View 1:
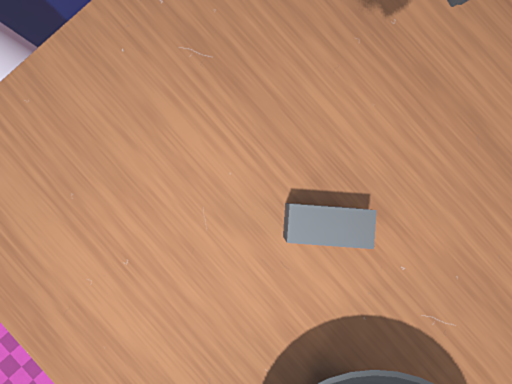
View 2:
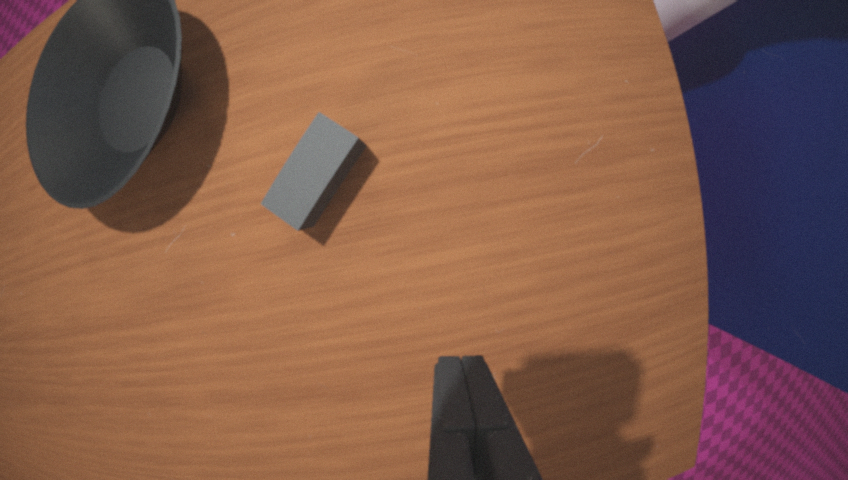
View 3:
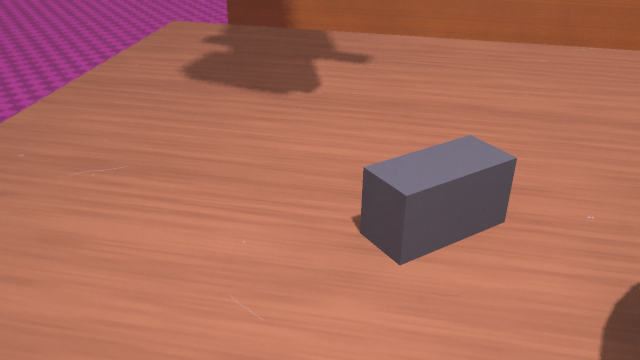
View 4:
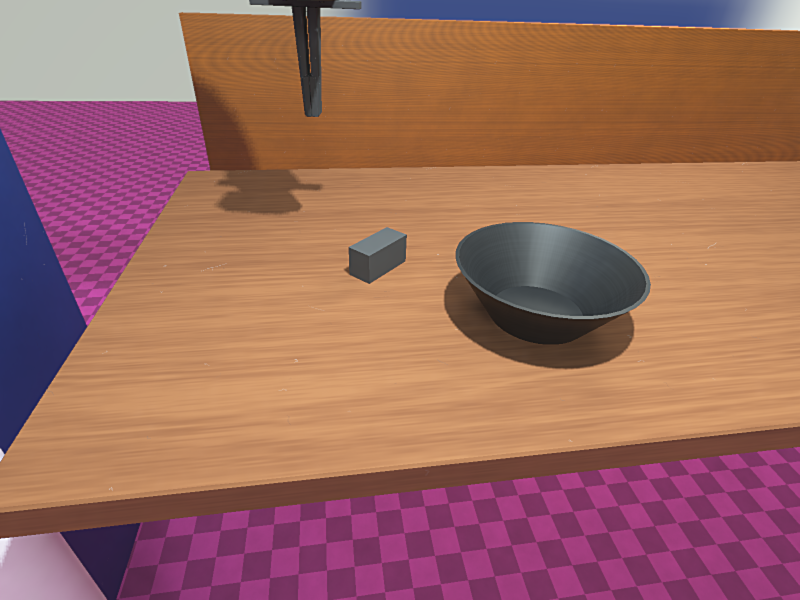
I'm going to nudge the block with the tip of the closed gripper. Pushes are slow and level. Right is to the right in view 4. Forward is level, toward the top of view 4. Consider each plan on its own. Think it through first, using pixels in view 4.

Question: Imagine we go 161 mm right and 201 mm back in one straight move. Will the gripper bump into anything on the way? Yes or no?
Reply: Path of the gripper's tip: [313, 114] to [500, 192]
Height above the table: 140 mm to 140 mm
Nothing is in the way.
Answer: No

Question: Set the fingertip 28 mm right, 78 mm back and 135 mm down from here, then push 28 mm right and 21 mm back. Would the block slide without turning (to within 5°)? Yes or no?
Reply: Center of mass: [378, 254]
Path: [337, 264] to [361, 275]
Looking along the push, its line passes 30 mm right of the center of mass.
Pushing on the right turns it counterclockwise.
Answer: No

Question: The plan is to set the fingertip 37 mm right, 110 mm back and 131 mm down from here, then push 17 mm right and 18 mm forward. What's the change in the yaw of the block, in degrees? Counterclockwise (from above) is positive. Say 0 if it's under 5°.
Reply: Center of mass: [378, 254]
Path: [342, 277] to [361, 268]
The line of the push goes through the center of mass.
That leaves almost no lever to turn it.
Answer: 0

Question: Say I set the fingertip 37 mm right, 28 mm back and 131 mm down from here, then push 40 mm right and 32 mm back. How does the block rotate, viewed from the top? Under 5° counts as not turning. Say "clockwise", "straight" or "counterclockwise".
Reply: Center of mass: [378, 254]
Path: [349, 239] to [383, 254]
Looking along the push, its line passes 14 mm left of the center of mass.
Pushing on the left turns it clockwise.
Answer: clockwise

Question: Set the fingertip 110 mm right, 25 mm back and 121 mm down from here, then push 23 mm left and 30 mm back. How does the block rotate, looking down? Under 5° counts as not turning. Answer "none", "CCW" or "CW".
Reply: Center of mass: [378, 254]
Path: [412, 233] to [392, 245]
The line of the push goes through the center of mass.
That leaves almost no lever to turn it.
Answer: none

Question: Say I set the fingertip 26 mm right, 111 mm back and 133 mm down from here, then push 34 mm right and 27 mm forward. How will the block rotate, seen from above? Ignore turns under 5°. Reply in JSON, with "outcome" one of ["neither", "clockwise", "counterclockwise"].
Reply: Center of mass: [378, 254]
Path: [331, 279] to [366, 266]
The line of the push goes through the center of mass.
That leaves almost no lever to turn it.
Answer: {"outcome": "neither"}
